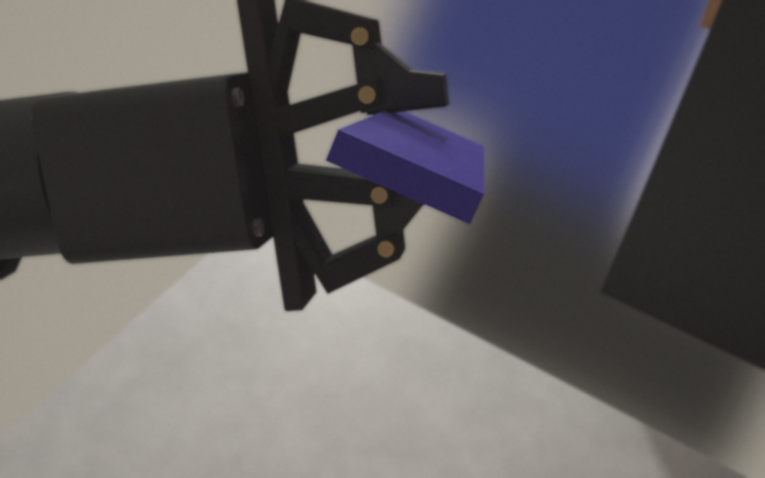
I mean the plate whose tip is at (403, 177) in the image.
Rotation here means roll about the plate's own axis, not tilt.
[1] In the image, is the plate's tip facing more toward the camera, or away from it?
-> toward
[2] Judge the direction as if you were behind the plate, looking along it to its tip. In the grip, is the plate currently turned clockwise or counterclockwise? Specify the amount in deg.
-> counterclockwise, 30 degrees
